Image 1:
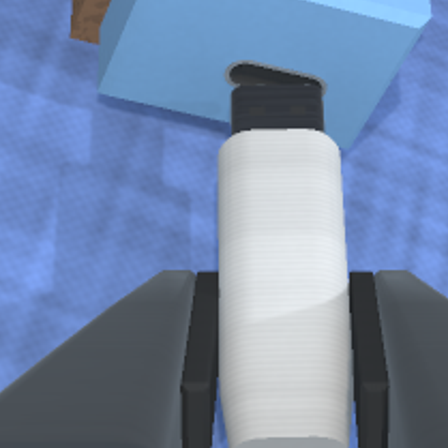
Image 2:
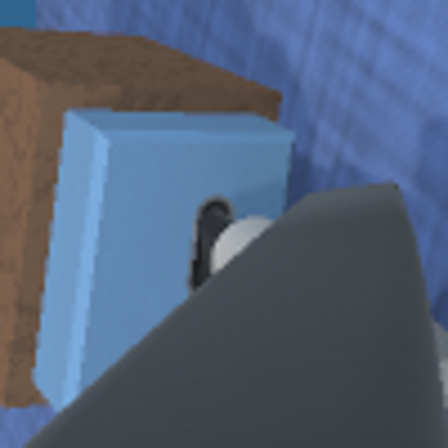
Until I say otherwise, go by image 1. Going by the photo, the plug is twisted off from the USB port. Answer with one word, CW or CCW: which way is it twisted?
CCW
